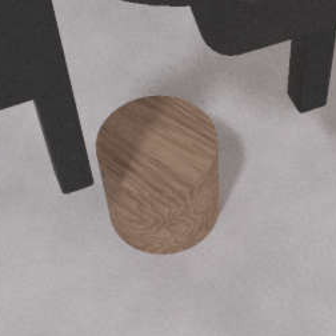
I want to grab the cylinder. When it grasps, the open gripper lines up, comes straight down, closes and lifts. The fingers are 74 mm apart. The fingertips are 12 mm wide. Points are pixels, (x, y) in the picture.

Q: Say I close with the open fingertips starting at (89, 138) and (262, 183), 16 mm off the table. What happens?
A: It's held firmly, and lifts cleanly.
